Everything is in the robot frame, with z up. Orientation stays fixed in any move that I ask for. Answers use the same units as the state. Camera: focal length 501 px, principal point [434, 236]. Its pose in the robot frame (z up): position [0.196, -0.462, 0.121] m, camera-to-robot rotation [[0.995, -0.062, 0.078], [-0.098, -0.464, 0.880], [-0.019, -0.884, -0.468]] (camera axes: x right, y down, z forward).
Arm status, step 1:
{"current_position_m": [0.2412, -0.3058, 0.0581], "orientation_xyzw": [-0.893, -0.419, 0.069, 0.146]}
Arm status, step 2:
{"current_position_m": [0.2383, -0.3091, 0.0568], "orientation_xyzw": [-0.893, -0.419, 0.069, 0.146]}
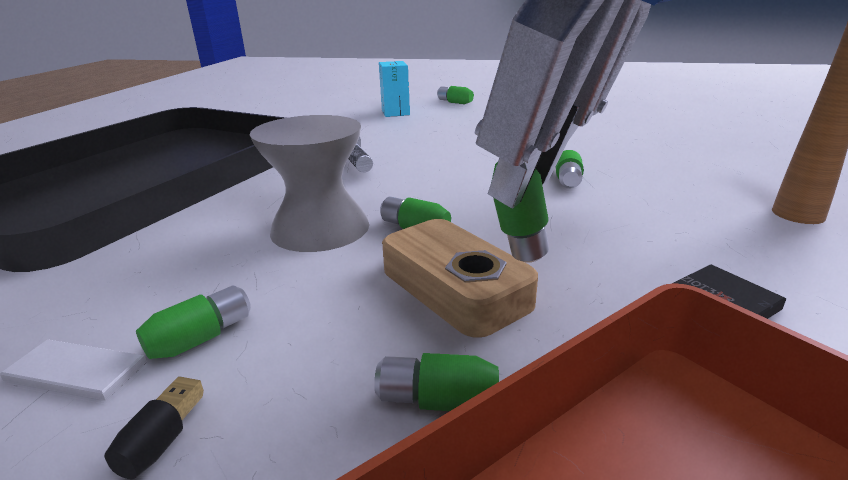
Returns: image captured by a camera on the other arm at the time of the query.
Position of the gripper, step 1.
[0.2412, -0.3058, 0.0581]

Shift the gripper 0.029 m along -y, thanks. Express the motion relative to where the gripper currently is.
[0.0000, -0.0290, 0.0000]
